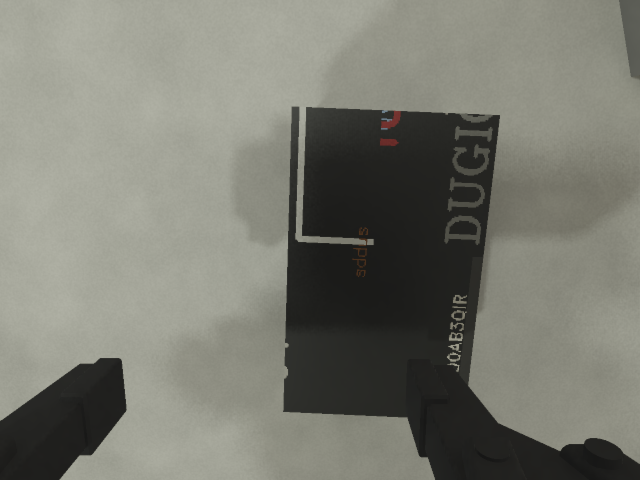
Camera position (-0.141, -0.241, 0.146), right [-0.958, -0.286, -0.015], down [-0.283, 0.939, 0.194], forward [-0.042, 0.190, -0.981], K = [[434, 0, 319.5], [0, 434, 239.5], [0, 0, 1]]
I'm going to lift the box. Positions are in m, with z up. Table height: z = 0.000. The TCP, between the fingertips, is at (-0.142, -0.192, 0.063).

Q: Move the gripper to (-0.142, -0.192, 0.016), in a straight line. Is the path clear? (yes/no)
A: no

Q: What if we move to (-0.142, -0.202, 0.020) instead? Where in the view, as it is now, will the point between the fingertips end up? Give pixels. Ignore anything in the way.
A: (292, 283)

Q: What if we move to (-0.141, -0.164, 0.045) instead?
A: (240, 444)

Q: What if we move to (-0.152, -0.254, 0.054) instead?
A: (397, 106)

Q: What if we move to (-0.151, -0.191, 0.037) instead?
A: (310, 345)

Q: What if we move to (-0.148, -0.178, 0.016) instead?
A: (292, 352)

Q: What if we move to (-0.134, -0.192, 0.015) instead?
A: (260, 299)
